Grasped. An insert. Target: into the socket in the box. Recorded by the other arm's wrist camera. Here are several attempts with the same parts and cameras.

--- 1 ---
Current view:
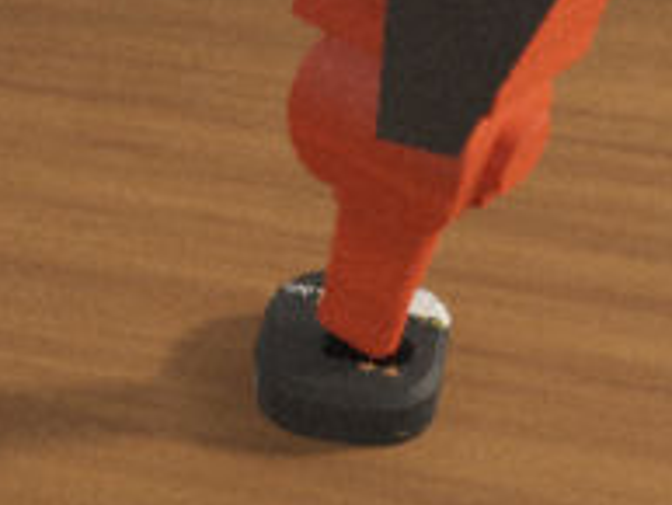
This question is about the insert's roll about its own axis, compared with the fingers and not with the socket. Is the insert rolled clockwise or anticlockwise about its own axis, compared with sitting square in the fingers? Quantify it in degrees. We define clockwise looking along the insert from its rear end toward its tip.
28.9° clockwise
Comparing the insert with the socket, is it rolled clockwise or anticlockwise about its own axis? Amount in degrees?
25.4° clockwise
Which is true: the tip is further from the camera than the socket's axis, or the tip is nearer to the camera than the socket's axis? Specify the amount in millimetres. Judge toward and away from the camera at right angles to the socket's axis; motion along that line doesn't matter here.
0.2 mm further
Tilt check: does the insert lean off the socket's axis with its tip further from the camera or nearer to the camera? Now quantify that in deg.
4.5° nearer
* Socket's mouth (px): [366, 346]

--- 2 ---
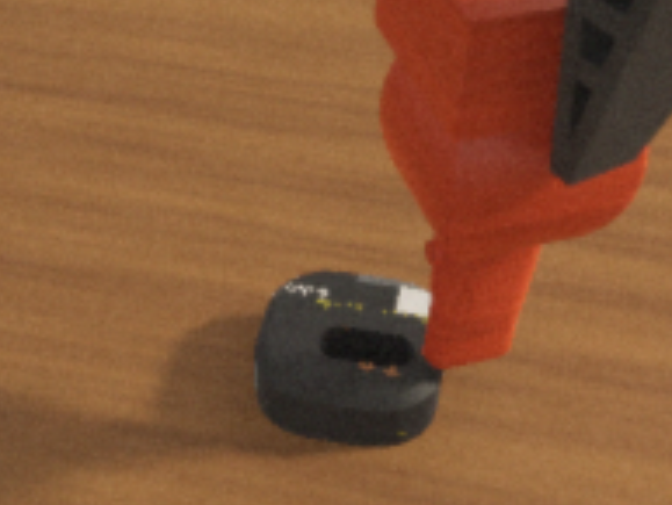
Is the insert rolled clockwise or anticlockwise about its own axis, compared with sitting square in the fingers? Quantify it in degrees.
12.9° clockwise
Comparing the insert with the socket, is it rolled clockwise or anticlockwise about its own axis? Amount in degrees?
28.6° anticlockwise
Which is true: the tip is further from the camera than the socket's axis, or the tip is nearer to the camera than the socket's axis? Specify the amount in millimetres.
0.9 mm nearer
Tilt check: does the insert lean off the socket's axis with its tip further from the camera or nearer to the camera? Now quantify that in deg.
0.0°
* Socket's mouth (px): [366, 346]

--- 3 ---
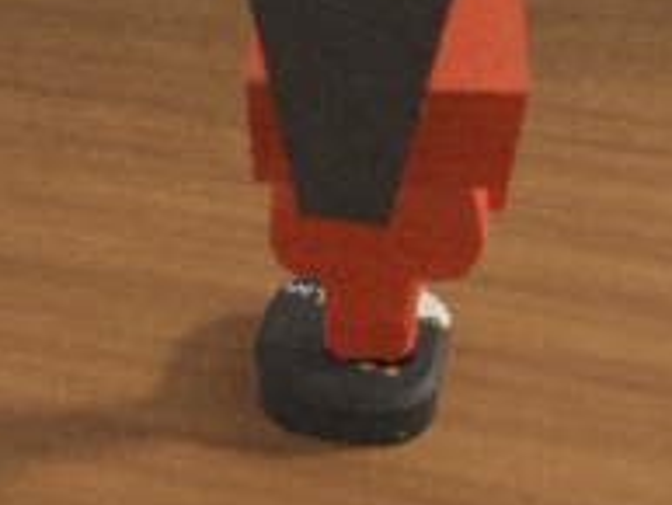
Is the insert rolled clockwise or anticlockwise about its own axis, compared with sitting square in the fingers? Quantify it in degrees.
8.2° anticlockwise
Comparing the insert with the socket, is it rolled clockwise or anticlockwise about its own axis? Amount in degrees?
8.1° anticlockwise
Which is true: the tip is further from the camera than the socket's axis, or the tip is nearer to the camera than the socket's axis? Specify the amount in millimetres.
0.0 mm
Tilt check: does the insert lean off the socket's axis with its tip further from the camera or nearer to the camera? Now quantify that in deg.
9.6° further
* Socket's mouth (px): [366, 346]

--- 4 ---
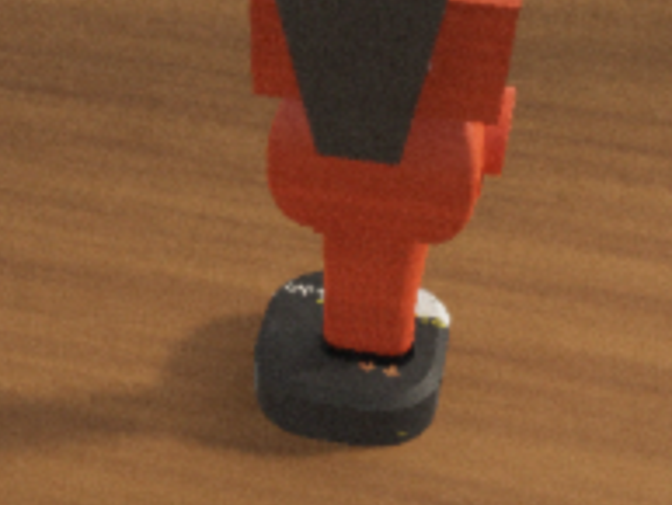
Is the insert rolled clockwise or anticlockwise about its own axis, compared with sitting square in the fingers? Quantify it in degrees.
0.0°
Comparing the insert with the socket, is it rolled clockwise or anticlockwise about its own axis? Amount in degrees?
0.0°
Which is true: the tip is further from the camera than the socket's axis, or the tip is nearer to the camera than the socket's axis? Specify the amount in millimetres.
0.0 mm
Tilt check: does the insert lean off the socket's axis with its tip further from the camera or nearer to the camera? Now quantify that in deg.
0.0°
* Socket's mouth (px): [366, 346]

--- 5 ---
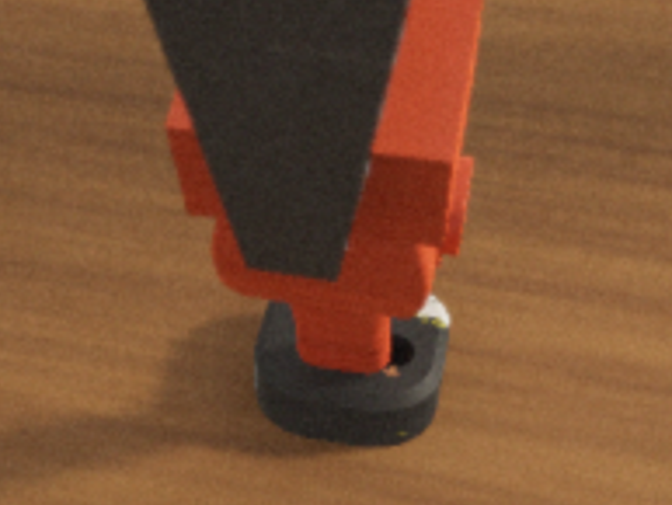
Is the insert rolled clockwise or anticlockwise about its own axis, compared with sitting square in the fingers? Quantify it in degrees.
0.1° clockwise
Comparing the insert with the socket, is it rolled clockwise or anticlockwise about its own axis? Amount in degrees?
0.0°
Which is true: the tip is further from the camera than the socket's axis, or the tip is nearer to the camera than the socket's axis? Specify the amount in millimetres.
3.4 mm nearer
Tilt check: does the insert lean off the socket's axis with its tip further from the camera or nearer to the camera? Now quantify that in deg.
14.3° further
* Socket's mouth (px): [366, 346]

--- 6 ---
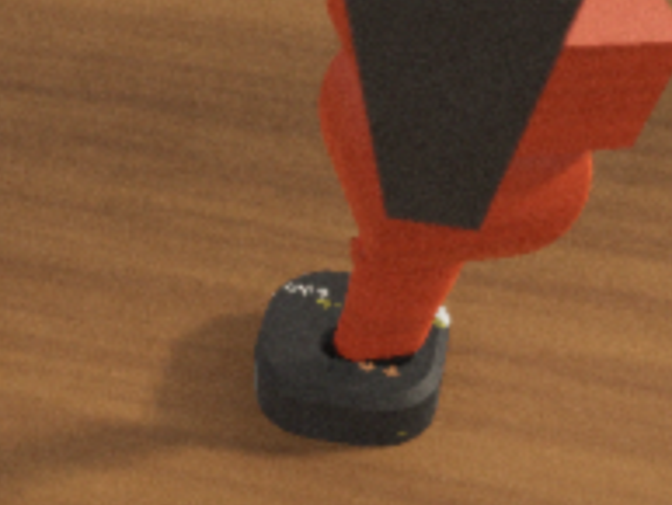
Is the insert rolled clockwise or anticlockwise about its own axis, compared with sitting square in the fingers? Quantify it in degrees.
28.4° anticlockwise
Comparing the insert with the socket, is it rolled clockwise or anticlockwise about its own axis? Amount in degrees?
27.8° anticlockwise
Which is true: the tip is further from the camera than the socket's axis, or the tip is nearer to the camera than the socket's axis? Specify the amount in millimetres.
4.9 mm nearer
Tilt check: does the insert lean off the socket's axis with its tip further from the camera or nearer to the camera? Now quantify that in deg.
5.7° further
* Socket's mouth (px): [366, 346]

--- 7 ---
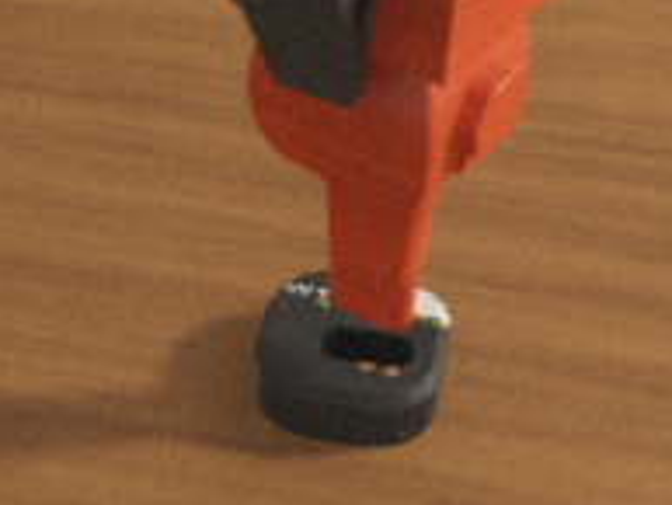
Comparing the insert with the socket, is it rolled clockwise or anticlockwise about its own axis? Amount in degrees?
24.2° clockwise
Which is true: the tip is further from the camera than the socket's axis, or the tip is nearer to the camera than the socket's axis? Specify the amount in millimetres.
0.6 mm nearer
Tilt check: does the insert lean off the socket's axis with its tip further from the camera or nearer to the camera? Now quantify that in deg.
0.0°
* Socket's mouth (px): [366, 346]

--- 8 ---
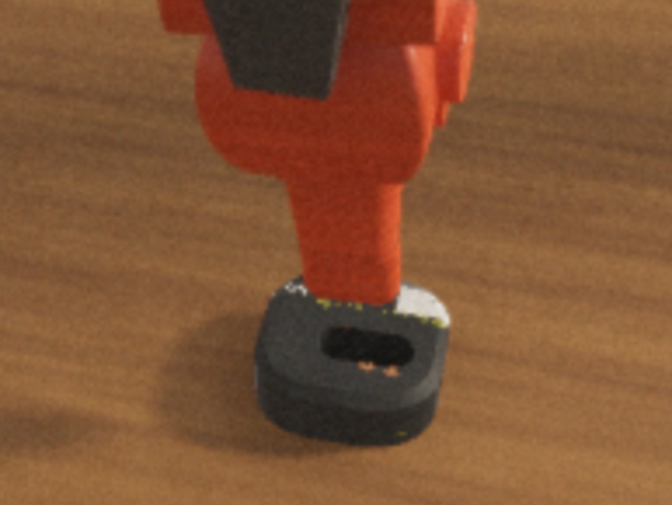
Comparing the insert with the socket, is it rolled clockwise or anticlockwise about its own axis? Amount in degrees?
1.7° clockwise
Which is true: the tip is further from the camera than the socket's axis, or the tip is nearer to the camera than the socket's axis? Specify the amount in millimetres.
2.8 mm nearer
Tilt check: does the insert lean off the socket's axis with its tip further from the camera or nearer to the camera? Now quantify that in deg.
4.2° further
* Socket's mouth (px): [366, 346]
